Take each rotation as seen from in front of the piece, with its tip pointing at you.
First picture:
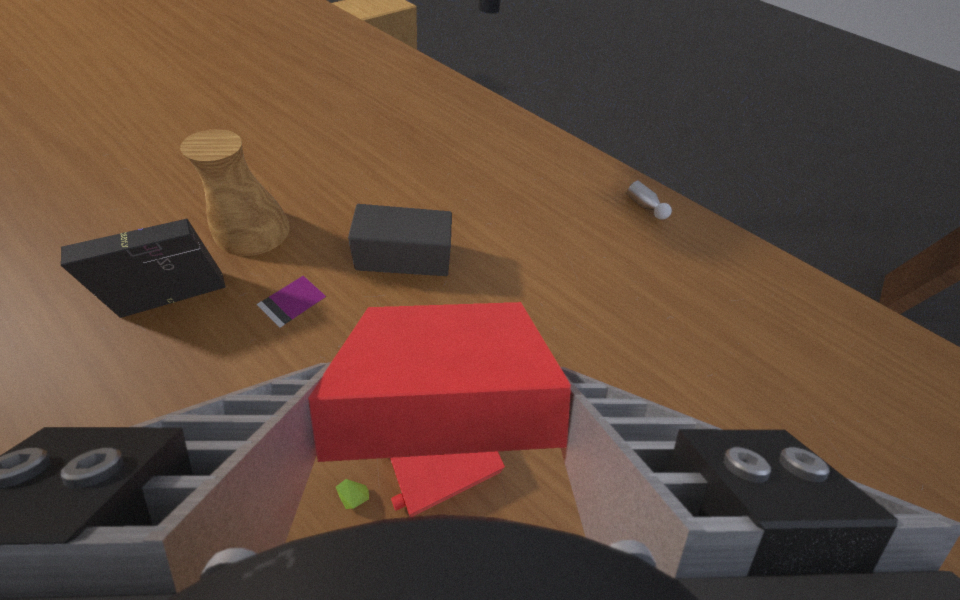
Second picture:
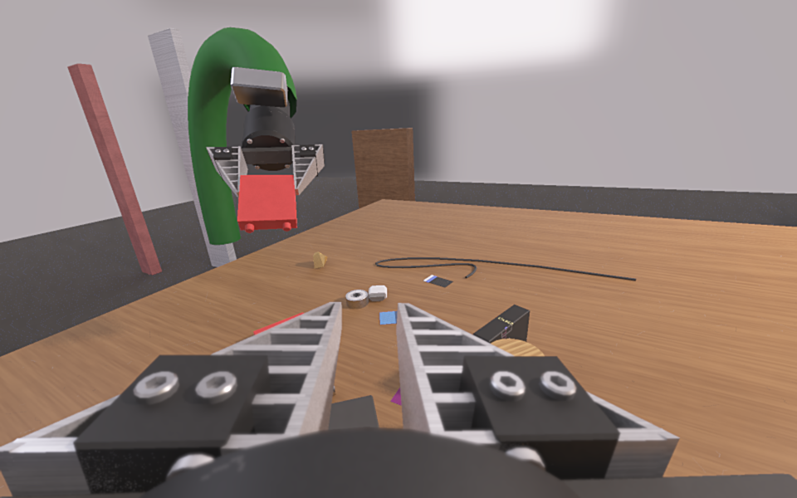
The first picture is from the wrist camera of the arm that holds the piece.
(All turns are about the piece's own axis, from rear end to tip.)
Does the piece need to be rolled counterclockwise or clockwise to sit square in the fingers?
Counterclockwise

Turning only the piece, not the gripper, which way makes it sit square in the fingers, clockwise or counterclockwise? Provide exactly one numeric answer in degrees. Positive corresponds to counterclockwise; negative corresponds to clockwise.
3.8

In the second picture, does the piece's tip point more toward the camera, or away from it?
Toward
